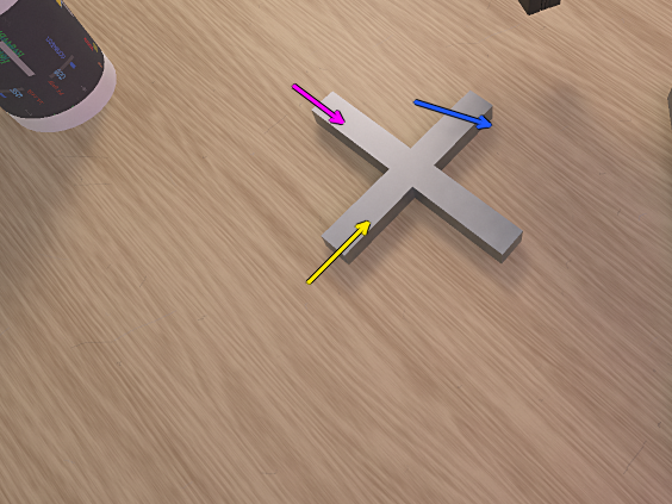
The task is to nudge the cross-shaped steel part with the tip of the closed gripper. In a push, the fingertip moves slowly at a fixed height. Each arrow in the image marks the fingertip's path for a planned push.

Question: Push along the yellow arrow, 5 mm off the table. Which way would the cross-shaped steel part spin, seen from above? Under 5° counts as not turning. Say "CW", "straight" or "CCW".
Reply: straight
